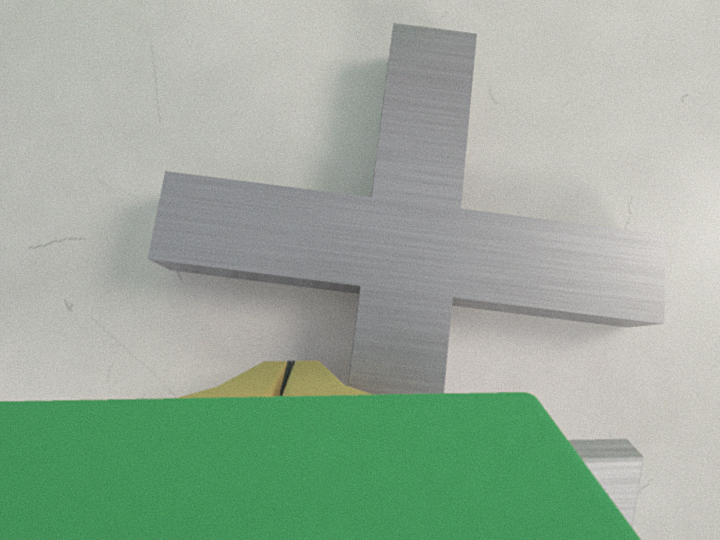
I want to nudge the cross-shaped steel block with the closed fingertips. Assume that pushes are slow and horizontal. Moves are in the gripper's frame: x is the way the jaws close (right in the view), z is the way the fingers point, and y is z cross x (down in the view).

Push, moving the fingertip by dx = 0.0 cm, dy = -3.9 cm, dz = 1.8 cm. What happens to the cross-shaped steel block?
It slides, and turns clockwise by about 15° (seen from above).
